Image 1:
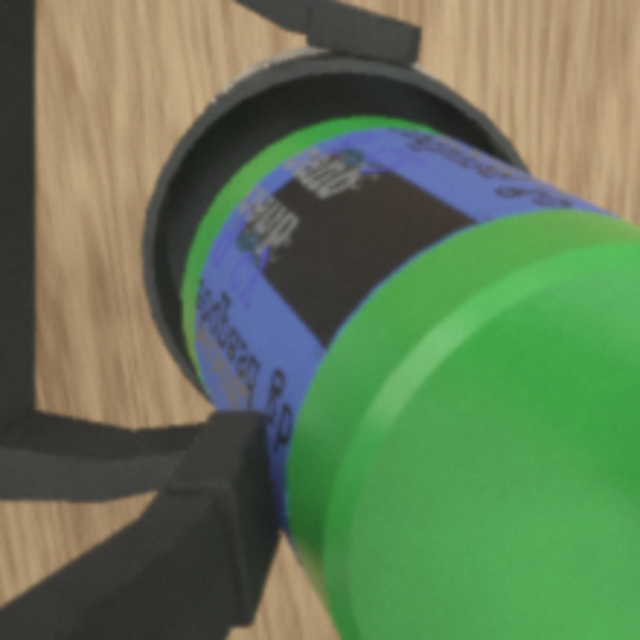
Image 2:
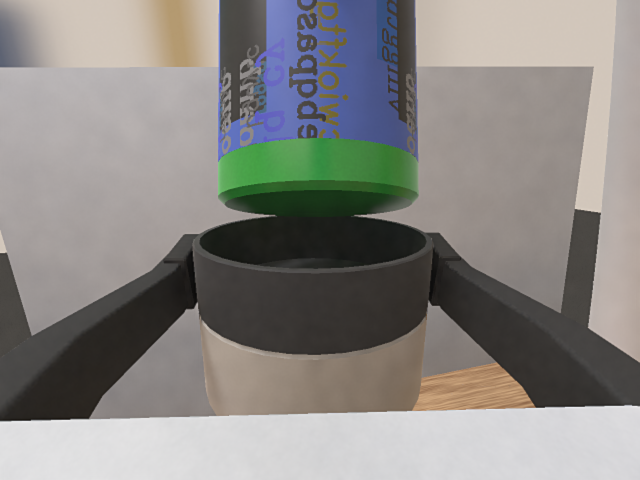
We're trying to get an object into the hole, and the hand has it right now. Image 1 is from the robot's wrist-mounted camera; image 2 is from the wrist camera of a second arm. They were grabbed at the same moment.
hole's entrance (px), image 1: (356, 276)
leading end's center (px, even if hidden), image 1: (363, 298)
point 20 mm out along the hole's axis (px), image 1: (361, 307)
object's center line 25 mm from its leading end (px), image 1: (415, 346)
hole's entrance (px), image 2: (313, 233)
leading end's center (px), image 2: (318, 207)
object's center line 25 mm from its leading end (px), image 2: (317, 133)
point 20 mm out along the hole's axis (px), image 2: (313, 173)
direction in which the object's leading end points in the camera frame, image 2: [0.01, 1.00, -0.04]
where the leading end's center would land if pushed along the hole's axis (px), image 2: (318, 232)
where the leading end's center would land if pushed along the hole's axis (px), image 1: (361, 285)

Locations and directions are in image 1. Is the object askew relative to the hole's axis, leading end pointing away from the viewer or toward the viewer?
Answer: toward

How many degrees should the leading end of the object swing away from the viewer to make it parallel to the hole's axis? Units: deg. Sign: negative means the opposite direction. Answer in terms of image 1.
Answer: 5

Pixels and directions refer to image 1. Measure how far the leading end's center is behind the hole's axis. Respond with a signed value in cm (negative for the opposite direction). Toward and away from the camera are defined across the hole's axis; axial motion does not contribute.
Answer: 0.2

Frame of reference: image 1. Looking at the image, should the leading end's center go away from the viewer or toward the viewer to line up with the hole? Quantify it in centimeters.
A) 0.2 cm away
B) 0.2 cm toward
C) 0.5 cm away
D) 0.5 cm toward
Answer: B

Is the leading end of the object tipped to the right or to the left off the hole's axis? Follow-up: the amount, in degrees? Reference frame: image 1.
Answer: 16° left

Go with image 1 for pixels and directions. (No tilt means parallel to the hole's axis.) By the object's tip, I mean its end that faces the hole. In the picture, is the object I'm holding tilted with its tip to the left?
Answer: Yes
